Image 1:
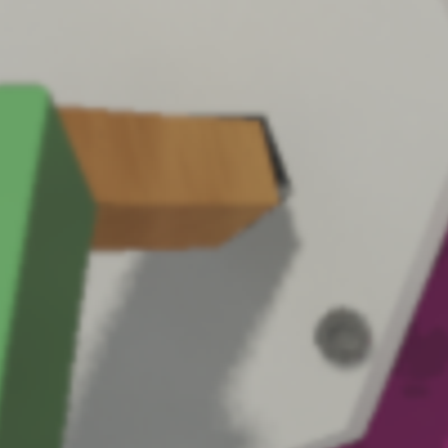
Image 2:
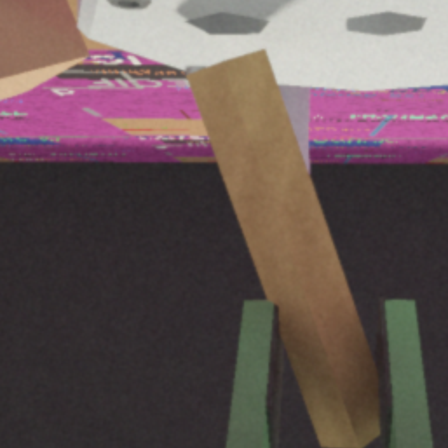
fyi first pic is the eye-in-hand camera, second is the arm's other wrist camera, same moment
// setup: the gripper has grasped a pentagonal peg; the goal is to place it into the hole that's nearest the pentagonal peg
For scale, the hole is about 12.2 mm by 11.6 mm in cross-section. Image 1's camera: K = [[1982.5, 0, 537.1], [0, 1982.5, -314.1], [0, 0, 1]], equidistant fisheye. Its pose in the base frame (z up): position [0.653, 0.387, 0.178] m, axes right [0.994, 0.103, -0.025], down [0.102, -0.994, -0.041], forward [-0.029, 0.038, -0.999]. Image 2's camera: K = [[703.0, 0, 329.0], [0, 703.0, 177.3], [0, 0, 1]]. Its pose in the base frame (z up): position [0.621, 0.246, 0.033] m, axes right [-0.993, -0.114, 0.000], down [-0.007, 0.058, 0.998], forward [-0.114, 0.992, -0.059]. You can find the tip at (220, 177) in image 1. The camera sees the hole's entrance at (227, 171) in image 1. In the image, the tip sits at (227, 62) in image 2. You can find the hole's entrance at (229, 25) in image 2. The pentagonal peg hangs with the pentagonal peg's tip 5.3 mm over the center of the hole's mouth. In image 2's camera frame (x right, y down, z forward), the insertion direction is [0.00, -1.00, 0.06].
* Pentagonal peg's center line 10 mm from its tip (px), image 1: (161, 175)
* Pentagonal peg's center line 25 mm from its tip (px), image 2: (284, 222)
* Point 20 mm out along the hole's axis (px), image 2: (228, 163)
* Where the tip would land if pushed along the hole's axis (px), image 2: (227, 26)
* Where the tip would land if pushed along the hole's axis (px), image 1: (230, 165)
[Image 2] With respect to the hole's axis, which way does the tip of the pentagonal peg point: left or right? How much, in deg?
20° left
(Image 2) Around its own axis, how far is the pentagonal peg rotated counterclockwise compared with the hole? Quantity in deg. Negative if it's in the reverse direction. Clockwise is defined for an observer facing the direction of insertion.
-1
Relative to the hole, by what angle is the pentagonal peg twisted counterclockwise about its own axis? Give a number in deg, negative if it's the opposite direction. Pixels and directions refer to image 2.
-1
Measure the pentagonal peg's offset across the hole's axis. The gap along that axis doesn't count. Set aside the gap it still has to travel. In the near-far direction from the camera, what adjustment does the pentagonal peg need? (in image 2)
Move it nearer the camera.
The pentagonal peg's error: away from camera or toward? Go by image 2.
Away from the camera.
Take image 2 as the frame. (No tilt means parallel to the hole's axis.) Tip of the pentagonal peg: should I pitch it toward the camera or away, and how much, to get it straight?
Away, 9°
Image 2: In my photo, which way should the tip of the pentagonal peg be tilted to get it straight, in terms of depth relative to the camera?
Away from the camera
